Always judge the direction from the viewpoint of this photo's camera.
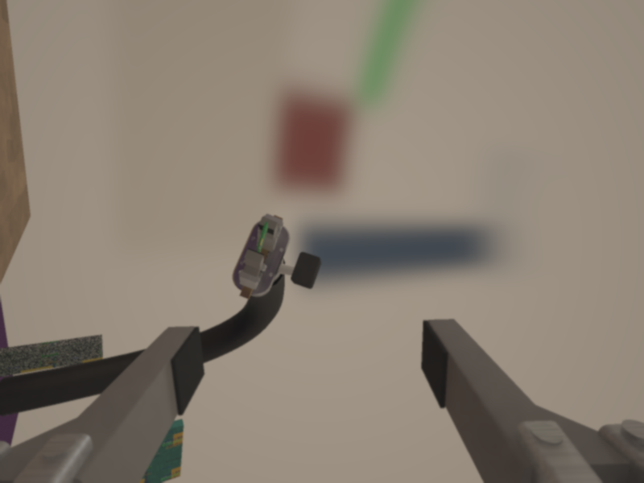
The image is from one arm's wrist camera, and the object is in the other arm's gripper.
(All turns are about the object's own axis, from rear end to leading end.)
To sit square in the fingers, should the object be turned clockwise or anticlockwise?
Clockwise
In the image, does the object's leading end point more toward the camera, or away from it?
Toward
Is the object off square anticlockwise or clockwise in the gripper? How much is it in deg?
Anticlockwise, 5 deg
